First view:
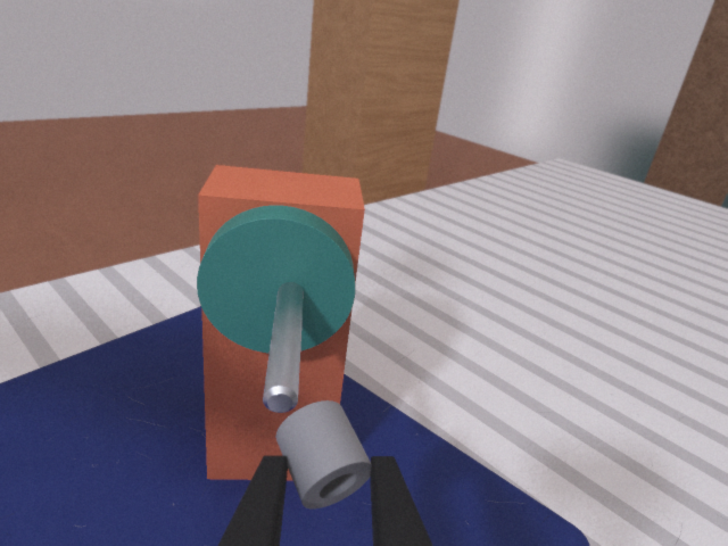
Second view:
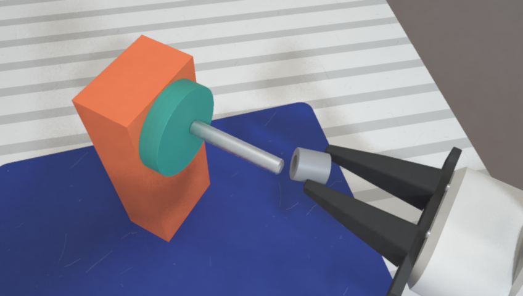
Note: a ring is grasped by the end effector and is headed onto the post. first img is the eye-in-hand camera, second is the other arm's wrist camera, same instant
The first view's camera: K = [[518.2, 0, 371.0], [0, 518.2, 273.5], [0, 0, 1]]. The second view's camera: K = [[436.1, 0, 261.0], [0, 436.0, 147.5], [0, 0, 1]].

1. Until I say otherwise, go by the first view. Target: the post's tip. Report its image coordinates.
[280, 403]

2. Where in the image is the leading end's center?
[309, 423]

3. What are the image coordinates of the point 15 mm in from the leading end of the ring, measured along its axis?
[329, 465]

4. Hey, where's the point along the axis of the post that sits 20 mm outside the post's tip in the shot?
[275, 452]

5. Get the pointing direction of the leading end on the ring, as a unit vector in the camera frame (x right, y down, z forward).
[-0.45, -0.64, 0.62]

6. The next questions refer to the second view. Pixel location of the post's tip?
[281, 168]

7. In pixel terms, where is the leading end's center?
[294, 163]

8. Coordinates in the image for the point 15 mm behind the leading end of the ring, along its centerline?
[315, 167]

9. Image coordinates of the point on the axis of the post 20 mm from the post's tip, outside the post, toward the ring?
[309, 181]

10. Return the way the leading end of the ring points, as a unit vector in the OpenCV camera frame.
[-0.97, -0.20, -0.16]

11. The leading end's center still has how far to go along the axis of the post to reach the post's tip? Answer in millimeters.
5 mm

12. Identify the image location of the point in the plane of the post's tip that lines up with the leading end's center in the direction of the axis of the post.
[287, 160]

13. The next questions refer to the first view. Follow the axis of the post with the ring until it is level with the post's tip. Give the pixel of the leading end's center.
[309, 411]

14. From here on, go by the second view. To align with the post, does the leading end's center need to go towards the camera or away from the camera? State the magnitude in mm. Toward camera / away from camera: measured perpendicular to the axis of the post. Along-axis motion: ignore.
8 mm towards

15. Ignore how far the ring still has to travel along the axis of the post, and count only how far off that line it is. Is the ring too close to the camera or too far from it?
Too far

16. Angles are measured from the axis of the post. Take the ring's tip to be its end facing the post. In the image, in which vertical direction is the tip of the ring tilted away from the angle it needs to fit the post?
Down

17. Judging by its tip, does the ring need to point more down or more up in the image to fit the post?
up

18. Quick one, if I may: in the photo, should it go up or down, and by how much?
Down, 6 mm

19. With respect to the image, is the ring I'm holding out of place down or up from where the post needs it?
up

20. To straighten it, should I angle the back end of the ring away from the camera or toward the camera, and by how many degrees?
Toward the camera, 24.0 degrees

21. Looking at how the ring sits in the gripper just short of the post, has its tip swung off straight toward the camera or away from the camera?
Its tip has swung 24.0° toward the camera.

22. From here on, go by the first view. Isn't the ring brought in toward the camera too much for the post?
No

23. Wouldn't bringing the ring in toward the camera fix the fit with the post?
Yes

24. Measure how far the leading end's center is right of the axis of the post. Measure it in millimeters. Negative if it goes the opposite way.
9

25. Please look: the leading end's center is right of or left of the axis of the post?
Right
